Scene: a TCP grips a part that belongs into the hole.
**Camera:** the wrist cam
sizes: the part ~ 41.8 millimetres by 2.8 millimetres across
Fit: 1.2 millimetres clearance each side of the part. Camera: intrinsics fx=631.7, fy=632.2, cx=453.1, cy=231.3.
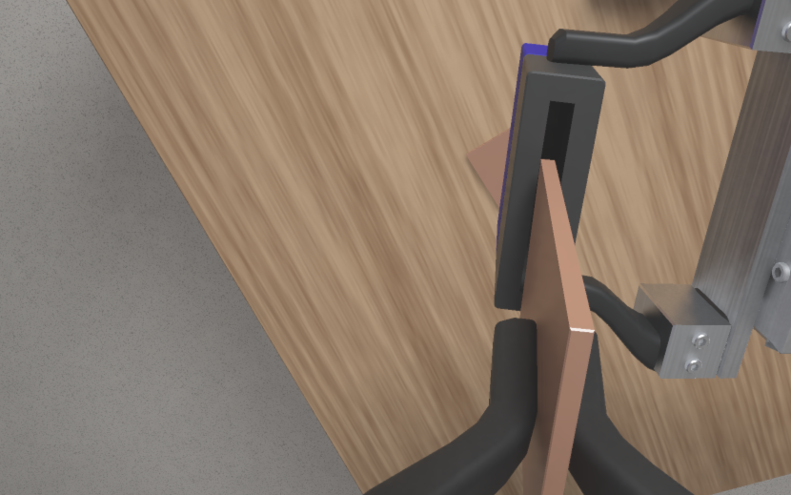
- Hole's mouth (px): (545, 203)
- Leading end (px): (535, 251)
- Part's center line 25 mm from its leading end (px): (540, 310)
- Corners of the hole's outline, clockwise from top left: (550, 100), (575, 103), (541, 294), (519, 291)
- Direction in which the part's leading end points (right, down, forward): [0.07, -0.40, 0.91]
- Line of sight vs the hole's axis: 21 deg
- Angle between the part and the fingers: 12 deg
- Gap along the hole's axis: 3.5 mm
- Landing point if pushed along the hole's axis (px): (534, 244)
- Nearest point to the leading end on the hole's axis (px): (546, 209)
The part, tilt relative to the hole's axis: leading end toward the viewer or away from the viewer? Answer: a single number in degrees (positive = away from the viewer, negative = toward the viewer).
-1
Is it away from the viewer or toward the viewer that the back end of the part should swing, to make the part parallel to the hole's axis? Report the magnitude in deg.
Toward, 1 deg
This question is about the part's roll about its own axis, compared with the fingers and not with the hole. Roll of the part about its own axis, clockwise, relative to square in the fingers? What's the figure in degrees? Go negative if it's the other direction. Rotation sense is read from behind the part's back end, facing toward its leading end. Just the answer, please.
0
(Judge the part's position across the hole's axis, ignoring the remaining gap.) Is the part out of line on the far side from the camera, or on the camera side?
On the far side from the camera, 9.4 mm.
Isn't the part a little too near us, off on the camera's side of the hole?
No
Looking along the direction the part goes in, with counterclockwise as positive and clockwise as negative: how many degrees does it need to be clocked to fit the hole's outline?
-2°
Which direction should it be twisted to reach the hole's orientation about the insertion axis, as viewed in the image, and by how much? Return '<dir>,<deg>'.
clockwise,2
